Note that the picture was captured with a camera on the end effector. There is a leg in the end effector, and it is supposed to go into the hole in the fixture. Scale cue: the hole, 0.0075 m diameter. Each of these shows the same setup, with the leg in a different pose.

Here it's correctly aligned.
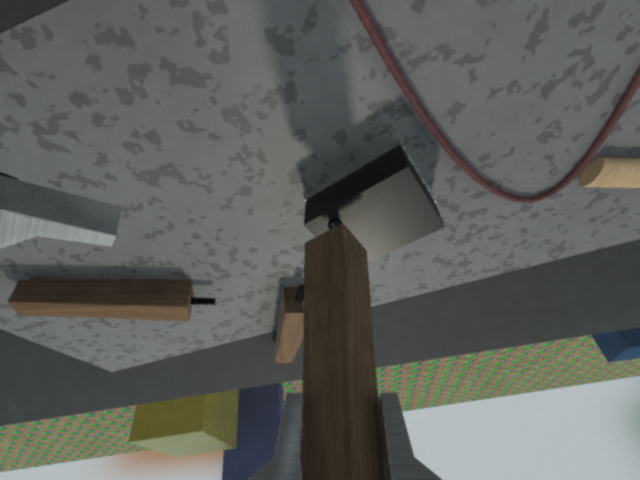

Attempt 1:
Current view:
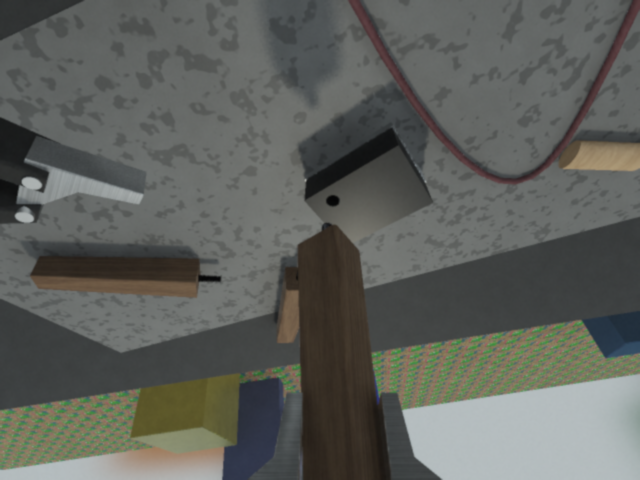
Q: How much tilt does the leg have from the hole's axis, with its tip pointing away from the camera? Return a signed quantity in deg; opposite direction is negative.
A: 0
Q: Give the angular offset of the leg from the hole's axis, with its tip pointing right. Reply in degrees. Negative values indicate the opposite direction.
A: -2
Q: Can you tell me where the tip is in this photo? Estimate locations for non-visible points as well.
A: (327, 226)
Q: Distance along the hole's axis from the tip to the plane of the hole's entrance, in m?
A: 0.023 m

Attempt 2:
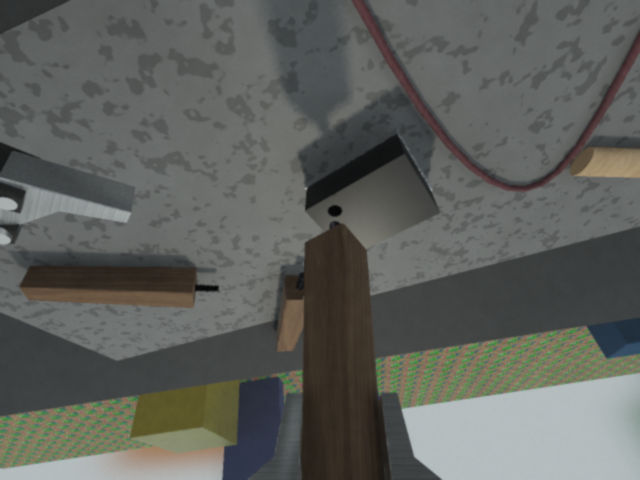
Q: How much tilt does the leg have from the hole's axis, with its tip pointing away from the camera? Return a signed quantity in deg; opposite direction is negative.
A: 0
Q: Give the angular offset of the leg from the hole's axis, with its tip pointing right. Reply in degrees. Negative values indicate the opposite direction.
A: 0
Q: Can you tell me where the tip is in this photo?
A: (335, 225)
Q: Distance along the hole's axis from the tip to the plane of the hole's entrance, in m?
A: 0.011 m

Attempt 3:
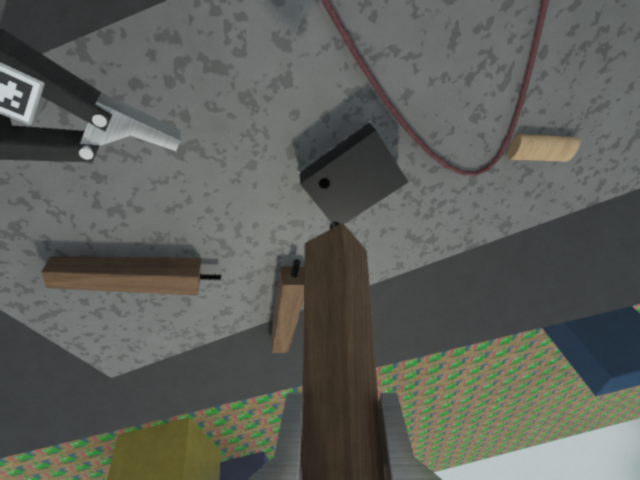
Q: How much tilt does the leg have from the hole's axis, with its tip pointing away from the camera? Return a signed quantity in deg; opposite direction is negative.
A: -9
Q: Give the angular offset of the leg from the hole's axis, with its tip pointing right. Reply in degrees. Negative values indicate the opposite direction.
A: 6
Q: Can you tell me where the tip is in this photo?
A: (335, 225)
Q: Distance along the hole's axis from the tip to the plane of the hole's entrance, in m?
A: 0.059 m

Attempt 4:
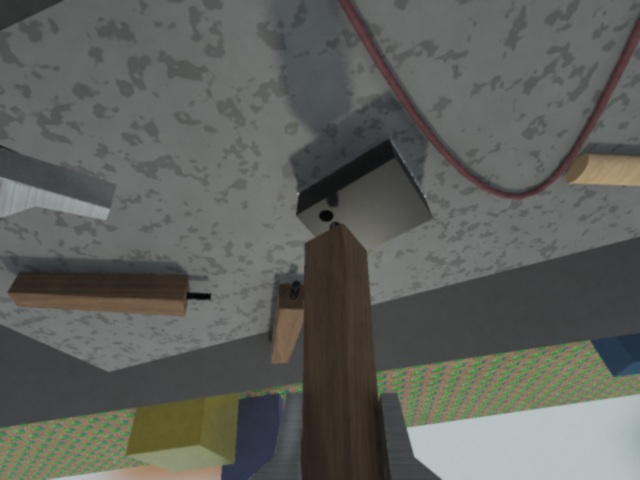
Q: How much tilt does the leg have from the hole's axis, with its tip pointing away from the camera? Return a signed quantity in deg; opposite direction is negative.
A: -2
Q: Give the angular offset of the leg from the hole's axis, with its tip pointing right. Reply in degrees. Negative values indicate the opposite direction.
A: 0
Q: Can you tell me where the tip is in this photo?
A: (335, 225)
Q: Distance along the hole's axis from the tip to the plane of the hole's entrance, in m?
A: 0.008 m

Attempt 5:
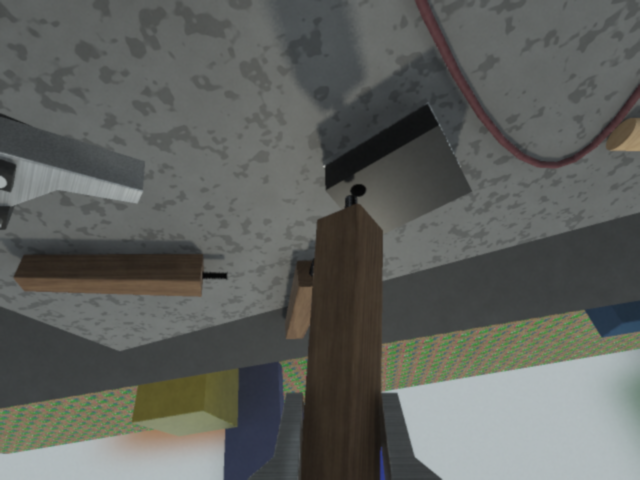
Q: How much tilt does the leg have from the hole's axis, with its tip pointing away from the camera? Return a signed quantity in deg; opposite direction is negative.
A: -8
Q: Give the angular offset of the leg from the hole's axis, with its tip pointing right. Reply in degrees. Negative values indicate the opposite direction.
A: 7
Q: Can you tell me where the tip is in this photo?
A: (351, 198)
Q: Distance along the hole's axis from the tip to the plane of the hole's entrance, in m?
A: 0.007 m

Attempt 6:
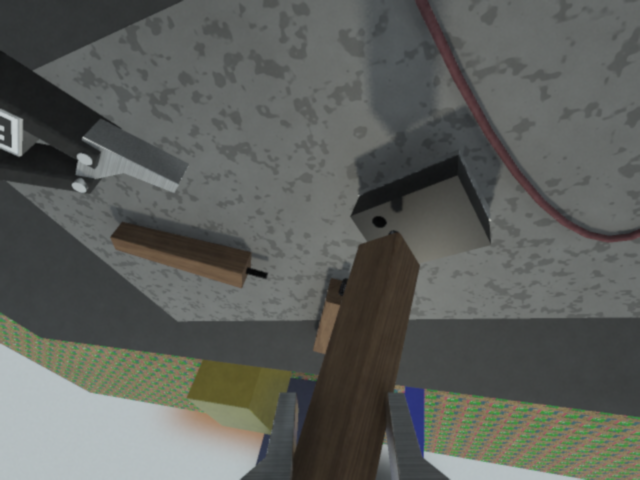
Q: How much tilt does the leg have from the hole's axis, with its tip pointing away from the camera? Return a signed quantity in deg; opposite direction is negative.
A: 0
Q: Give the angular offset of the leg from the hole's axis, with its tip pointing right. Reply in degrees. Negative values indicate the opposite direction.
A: 0
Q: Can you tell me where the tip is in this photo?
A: (394, 234)
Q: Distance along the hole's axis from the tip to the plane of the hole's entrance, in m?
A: 0.009 m

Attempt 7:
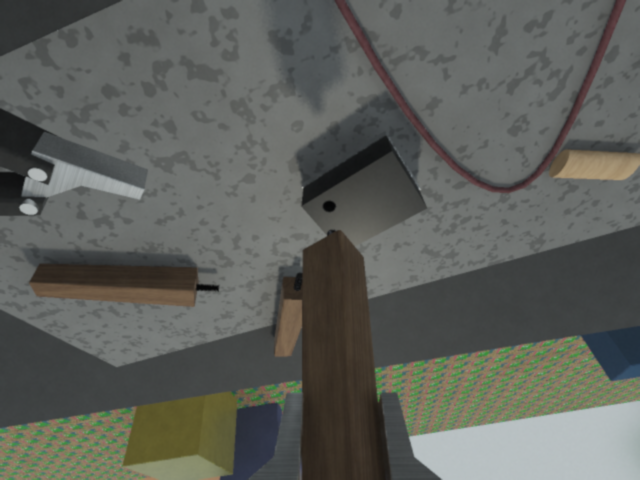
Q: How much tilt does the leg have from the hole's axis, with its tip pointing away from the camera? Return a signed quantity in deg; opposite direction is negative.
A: 0
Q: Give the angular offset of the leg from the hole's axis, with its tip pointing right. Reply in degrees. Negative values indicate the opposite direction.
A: -1
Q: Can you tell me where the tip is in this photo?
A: (332, 233)
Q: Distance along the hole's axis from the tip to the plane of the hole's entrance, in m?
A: 0.024 m
